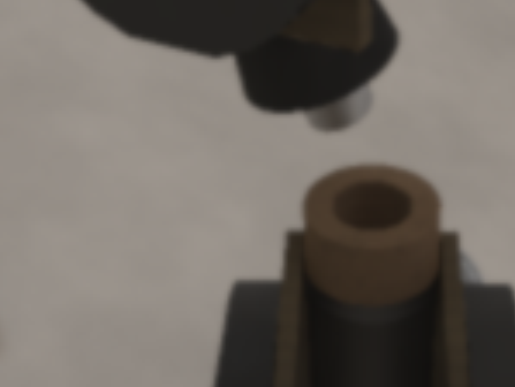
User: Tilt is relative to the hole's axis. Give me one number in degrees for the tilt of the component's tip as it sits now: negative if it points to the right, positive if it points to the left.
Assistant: -19°
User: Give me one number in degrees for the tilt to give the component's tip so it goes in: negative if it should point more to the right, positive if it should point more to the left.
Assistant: +19°
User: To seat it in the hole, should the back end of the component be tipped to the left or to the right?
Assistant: right
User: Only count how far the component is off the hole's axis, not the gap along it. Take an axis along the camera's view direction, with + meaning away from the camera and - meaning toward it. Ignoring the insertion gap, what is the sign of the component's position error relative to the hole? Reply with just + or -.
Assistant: +
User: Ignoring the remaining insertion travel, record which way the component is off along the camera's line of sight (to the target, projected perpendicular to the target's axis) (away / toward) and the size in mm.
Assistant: Away, 4 mm
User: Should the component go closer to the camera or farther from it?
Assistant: Closer
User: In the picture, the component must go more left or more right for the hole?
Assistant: More right
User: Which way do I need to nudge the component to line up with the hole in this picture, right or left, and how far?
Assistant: Right, 2 mm
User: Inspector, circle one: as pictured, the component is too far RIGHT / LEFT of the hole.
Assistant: Left
